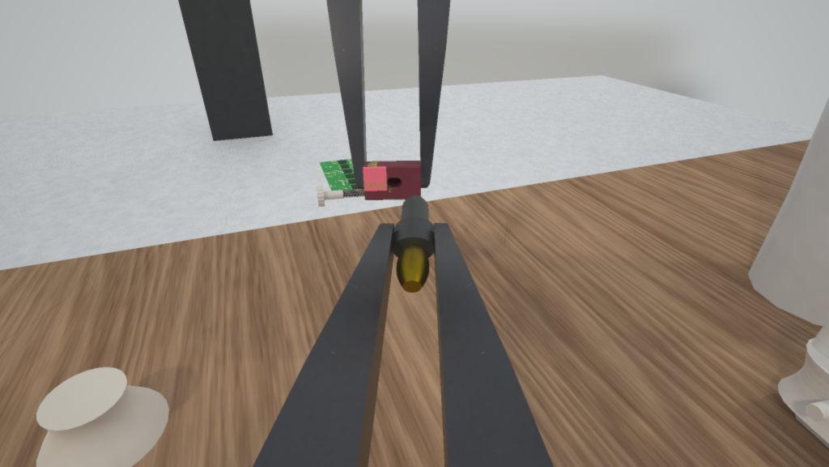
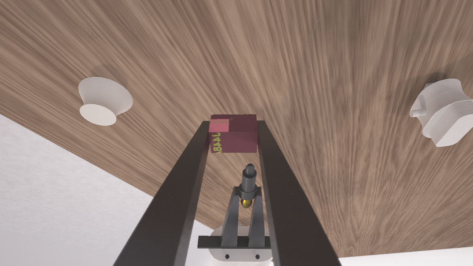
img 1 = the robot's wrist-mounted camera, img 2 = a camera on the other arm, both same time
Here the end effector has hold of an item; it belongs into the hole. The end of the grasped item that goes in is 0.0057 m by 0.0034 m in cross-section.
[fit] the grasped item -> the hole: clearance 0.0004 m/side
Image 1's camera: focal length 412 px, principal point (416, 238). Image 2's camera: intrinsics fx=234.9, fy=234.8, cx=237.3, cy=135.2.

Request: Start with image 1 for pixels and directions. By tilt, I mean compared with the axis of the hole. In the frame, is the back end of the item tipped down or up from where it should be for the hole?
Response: down

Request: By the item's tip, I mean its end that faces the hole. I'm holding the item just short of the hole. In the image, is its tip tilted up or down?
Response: Up

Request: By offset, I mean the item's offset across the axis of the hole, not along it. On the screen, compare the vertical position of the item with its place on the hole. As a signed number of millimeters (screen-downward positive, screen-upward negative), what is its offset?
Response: +2 mm

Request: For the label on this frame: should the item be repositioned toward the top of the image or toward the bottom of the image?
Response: Top

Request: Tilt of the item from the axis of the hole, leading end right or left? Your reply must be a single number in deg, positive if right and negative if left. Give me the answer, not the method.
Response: +1.5
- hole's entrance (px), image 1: (394, 182)
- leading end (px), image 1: (415, 197)
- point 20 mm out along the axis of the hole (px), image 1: (392, 193)
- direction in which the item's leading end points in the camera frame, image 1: [0.01, -0.46, 0.89]
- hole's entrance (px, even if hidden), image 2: (235, 144)
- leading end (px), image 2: (250, 164)
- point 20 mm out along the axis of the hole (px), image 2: (236, 167)
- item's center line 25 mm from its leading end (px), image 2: (248, 184)
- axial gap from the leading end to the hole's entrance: 2.0 cm
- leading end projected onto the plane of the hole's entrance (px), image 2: (251, 142)
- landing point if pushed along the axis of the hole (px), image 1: (415, 186)
